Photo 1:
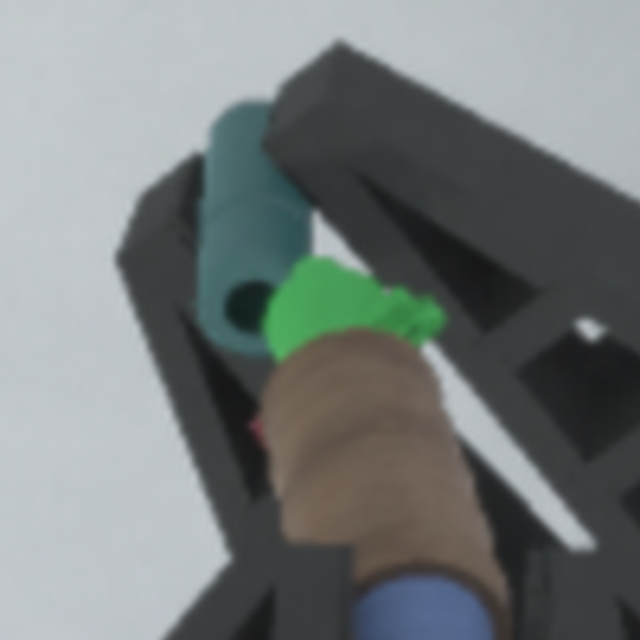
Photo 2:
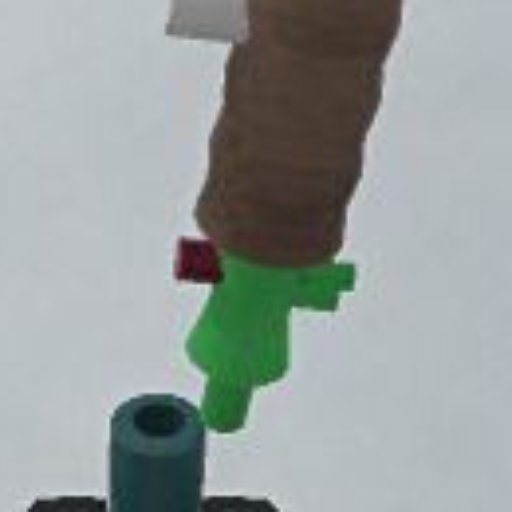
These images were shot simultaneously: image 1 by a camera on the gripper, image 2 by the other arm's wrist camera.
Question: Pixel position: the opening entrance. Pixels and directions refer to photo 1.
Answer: [254, 307]

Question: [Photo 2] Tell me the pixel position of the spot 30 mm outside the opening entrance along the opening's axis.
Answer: [174, 71]

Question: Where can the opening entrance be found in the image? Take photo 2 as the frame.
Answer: [159, 420]

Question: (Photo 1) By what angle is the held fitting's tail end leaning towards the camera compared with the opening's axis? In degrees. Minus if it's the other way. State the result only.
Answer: 4

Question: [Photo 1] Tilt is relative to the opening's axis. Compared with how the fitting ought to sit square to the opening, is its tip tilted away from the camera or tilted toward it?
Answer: Away from the camera

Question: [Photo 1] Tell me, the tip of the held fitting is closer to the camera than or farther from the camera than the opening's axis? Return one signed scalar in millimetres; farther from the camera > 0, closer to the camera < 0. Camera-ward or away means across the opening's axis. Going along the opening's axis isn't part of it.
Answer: -2.5

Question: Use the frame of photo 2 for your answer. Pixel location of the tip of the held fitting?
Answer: [221, 418]

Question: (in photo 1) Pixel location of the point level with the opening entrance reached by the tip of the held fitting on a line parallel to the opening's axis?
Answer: [317, 273]

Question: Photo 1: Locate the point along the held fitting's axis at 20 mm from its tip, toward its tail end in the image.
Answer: [357, 426]

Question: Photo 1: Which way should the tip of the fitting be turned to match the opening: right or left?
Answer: Right

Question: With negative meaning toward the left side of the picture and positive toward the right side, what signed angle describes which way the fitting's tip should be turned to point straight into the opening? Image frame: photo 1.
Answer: +6°

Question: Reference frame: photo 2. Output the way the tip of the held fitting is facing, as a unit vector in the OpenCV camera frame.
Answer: [-0.13, 0.78, 0.61]

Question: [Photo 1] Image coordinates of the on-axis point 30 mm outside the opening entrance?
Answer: [246, 576]

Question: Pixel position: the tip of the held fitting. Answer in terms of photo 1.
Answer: [318, 279]

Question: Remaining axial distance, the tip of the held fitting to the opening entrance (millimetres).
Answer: 0.8 mm

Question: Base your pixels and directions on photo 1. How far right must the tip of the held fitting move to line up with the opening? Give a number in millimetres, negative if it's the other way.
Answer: -3.9

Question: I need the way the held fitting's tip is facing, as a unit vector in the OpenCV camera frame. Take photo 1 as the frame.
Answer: [-0.08, -0.40, 0.92]

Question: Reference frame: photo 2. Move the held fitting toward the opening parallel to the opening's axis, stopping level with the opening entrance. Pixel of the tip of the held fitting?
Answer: [221, 426]

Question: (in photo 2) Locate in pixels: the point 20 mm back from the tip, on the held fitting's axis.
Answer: [275, 199]

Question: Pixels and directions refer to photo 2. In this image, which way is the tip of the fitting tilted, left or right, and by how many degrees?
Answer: Left, 8 degrees

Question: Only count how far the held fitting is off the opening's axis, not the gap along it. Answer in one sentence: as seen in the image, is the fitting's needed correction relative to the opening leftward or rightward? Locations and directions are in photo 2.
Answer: Its needed correction is leftward.

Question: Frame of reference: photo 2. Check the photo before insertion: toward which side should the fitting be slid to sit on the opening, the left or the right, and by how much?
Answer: The left, 4.7 mm
